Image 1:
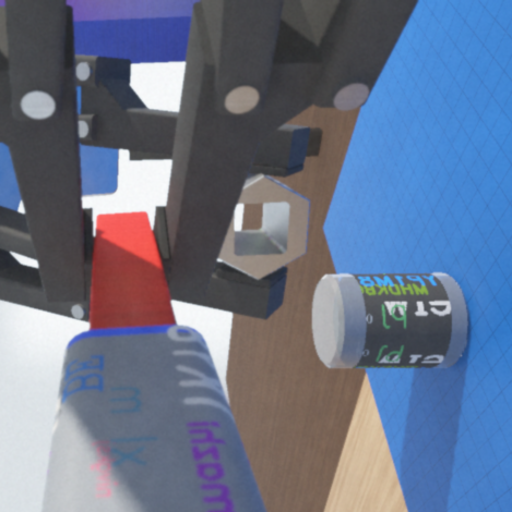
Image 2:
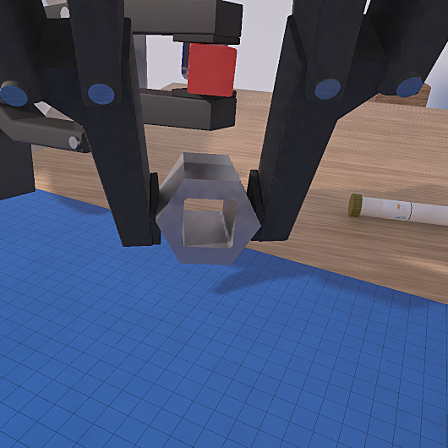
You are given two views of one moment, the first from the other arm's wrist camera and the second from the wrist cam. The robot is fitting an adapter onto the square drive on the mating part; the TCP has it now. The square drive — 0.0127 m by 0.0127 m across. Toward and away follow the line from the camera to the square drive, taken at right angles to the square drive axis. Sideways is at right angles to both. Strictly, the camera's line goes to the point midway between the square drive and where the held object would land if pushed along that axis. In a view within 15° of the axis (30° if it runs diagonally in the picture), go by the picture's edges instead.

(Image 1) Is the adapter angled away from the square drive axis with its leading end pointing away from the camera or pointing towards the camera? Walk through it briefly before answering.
Leading end at (261, 229)
20 mm back along its center line: (244, 212)
If it were straight, that would be at (243, 209)
The difference has a component of 2.4 px away from the camera
At about 3.4 px/mm, that's 2.4 / 3.4 = 0.7 mm
Its tail end leans asin(0.7 / 20) = 2° that way, so its leading end points towards the camera
So: towards
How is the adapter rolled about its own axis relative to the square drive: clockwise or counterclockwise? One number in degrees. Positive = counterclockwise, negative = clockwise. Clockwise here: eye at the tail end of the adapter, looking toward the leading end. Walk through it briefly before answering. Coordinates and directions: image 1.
Across its leading end, its midline runs from (214, 231) to (308, 227)
Matched to the square drive, that would run from (214, 232) to (308, 226)
So it's rolled about 1° counterclockwise
So: 1
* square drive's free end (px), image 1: (123, 237)
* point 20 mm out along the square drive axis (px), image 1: (121, 216)
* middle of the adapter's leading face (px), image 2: (202, 190)
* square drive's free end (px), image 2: (211, 71)
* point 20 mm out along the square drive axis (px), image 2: (215, 77)
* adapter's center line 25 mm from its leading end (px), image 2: (208, 223)
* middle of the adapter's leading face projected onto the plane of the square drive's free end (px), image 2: (202, 189)
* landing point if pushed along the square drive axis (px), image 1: (262, 230)
